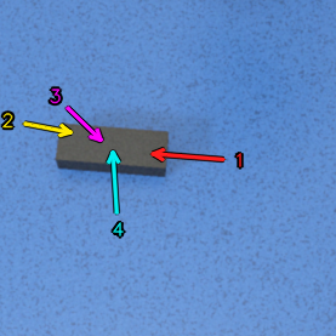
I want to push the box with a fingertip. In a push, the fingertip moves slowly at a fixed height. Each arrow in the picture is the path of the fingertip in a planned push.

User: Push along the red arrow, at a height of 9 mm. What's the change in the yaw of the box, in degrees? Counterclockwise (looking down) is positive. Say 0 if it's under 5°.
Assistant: 0

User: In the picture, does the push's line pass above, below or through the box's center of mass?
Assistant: Through it

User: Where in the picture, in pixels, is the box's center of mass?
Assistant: (113, 150)
